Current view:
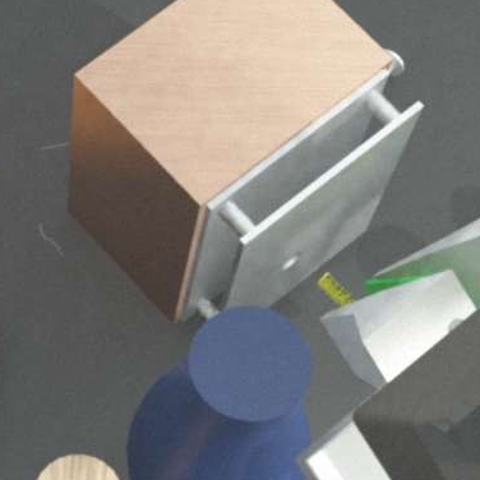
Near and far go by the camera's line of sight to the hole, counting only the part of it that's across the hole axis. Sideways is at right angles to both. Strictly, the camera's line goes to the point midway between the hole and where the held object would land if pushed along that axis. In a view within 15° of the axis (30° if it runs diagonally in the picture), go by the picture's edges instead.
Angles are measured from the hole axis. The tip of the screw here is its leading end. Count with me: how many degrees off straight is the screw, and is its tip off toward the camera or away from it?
9 degrees, toward the camera.

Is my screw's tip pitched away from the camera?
No.

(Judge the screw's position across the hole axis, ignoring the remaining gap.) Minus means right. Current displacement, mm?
-2.5 mm

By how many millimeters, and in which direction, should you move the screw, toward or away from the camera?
5.0 mm away from the camera

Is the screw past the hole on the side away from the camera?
No
